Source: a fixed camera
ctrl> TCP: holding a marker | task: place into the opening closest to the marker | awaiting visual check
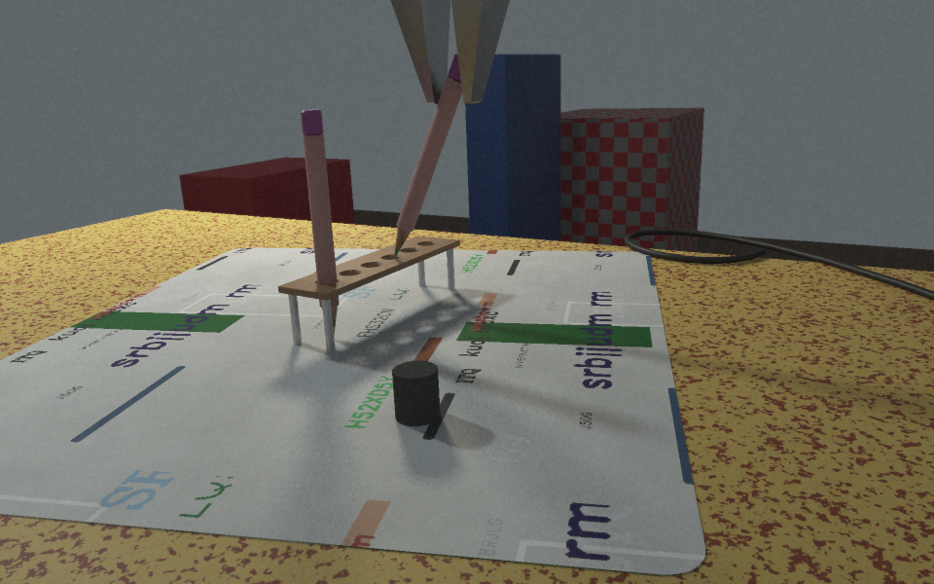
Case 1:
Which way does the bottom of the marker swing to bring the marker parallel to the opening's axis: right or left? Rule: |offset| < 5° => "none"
Right
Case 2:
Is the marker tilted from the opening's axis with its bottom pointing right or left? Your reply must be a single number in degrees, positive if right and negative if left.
-20
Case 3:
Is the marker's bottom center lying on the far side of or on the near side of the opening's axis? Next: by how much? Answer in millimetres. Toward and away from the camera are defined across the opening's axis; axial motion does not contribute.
Can't tell exactly from this view: probably between 11 mm to the near side and 1 mm to the far side. A closer look or another angle would help.
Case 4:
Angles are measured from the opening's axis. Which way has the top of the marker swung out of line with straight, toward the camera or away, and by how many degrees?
Toward the camera, 15°
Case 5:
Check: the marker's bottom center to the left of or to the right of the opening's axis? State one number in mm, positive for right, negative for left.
3
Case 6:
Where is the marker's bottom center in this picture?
(395, 255)
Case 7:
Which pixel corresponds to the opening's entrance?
(391, 257)
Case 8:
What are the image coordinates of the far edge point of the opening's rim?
(391, 255)
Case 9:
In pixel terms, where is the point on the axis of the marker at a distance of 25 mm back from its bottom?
(406, 223)
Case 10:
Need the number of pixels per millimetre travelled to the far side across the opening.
0.4
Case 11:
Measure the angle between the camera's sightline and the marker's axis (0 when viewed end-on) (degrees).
64
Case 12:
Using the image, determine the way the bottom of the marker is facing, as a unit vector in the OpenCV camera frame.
[-0.34, 0.82, 0.45]
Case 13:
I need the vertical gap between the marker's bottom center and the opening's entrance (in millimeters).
2
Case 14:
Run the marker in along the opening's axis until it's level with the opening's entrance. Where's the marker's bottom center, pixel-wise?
(395, 258)
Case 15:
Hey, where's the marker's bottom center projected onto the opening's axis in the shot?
(391, 254)
